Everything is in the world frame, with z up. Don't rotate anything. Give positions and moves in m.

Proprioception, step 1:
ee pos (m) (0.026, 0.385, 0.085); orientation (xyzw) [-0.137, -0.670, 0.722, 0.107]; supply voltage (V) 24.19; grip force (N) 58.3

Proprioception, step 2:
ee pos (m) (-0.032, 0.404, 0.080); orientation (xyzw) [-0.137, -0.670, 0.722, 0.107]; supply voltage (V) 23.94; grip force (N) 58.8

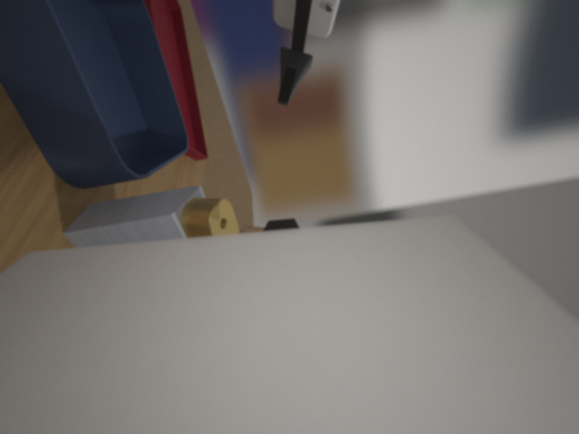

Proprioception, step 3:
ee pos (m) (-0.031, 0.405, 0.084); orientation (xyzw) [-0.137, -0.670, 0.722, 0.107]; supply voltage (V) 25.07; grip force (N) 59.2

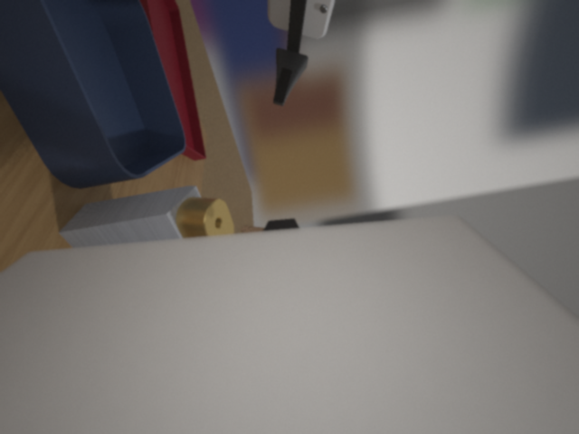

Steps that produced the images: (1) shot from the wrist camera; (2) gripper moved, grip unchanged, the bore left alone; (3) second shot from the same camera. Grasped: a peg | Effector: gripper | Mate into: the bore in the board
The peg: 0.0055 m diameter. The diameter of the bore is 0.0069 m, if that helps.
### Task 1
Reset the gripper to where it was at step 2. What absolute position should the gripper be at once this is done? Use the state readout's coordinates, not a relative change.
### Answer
(-0.032, 0.404, 0.080)
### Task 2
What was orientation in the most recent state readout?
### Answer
[-0.137, -0.670, 0.722, 0.107]
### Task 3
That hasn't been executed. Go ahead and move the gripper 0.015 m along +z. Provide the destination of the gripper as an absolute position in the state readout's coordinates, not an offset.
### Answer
(-0.031, 0.405, 0.099)
